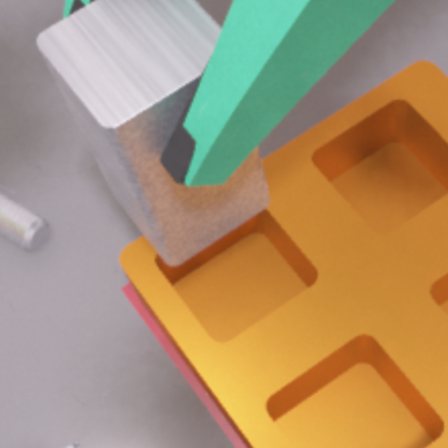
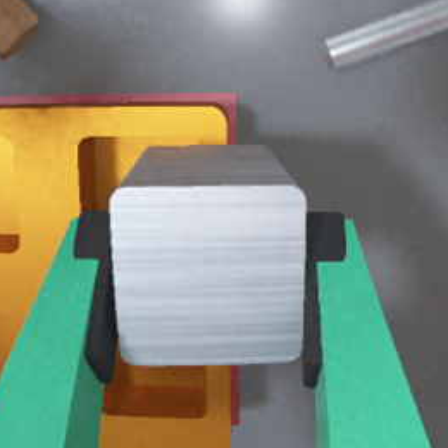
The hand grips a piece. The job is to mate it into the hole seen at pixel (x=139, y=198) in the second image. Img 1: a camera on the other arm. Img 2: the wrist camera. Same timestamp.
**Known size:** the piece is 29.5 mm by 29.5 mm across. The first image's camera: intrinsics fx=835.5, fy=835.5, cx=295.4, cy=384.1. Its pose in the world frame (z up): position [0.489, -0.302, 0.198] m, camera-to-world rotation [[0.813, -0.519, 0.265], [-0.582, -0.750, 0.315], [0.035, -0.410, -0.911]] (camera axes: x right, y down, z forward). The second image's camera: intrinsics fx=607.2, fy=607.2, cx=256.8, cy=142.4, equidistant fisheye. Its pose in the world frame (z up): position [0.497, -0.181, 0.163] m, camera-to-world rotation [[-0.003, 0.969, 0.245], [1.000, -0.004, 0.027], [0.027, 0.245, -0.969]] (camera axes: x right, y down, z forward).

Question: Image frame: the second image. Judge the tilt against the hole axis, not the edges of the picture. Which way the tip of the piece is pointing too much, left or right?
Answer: It points too much to the left.
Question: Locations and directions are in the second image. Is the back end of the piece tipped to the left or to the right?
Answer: right
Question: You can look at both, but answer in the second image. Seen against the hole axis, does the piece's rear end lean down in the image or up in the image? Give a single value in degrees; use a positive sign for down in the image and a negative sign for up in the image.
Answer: -1
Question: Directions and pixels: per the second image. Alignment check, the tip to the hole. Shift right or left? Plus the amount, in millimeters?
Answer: Left, 17.4 mm
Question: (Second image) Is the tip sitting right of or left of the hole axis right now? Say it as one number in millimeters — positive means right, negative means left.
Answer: 17.4
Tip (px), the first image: (190,195)
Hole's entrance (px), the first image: (235,266)
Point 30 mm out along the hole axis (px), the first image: (217,199)
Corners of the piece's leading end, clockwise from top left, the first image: (108,189), (207,126), (274,202), (171,270)
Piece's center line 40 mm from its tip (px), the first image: (146,75)
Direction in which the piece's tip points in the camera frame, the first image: [0.10, 0.39, 0.92]
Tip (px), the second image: (207,208)
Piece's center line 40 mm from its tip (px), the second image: (208,263)
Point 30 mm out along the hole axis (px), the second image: (115,231)
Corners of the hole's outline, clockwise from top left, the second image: (76,136), (200,135), (203,258), (83,256)
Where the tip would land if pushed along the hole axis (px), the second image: (209,198)
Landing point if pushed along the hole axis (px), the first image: (197,218)
